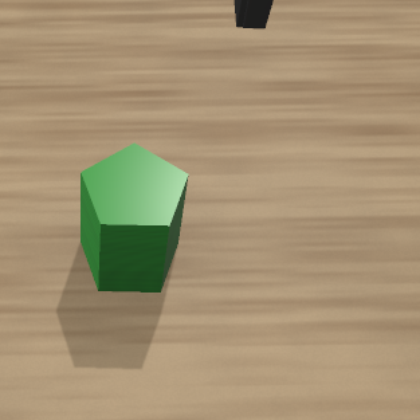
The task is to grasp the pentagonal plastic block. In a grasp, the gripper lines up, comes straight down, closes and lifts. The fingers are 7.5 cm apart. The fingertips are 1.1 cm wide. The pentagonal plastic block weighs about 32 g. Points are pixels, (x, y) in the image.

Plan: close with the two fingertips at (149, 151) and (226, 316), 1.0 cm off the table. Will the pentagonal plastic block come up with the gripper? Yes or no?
No
